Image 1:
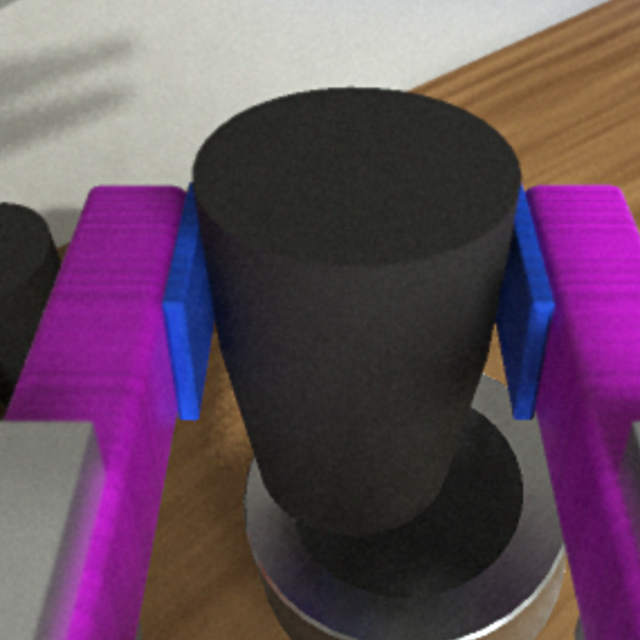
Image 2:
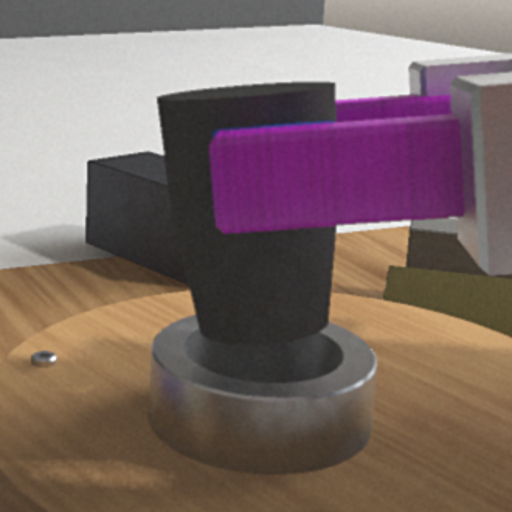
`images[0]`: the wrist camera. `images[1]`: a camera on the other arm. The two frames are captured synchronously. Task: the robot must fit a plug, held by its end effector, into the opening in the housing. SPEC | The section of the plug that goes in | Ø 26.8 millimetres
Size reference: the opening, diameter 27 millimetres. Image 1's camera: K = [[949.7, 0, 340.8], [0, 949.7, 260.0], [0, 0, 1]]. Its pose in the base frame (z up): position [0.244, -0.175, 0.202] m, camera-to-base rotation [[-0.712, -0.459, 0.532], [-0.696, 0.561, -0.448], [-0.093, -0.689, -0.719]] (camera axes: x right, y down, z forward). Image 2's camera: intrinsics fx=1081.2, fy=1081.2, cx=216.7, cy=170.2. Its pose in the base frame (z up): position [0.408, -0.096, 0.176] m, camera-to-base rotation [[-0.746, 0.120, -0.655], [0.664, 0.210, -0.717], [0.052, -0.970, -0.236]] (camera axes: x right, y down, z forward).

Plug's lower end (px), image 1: x=353, y=455
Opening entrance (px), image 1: x=405, y=485
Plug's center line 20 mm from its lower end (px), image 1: x=354, y=322
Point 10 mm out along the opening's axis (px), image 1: x=401, y=437
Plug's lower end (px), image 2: x=263, y=325
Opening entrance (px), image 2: x=263, y=348
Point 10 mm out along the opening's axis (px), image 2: x=267, y=293
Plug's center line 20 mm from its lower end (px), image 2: x=254, y=204
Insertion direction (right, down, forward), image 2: [-0.05, 0.97, 0.24]
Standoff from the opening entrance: 6.5 mm
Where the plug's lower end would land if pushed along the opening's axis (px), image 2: x=261, y=362
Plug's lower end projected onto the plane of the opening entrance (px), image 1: x=357, y=485

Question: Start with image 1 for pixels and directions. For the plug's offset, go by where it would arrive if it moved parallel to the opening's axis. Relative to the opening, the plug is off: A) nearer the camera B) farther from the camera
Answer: B

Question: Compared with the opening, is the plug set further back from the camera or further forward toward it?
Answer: Further back

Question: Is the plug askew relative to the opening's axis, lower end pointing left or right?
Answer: Left

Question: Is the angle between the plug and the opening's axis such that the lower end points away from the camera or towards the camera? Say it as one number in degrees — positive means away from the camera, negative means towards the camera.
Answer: -8

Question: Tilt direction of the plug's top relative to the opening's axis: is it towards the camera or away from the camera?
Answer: Away

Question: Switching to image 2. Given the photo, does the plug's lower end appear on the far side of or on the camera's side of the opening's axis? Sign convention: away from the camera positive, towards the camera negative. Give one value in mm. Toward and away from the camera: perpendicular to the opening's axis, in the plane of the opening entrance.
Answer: -5.5

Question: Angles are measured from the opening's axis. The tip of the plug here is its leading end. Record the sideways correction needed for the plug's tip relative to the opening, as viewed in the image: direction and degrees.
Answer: Left, 8°

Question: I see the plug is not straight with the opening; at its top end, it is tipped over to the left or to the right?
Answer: It is tipped to the left.
